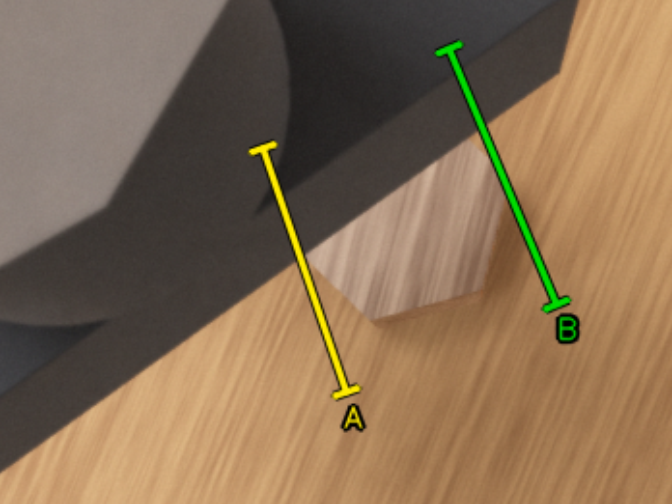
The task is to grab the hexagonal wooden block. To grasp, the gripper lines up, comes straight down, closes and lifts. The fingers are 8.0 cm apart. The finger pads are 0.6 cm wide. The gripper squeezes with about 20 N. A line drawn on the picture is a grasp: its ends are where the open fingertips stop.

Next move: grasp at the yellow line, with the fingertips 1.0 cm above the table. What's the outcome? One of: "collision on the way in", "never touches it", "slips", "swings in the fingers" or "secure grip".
slips
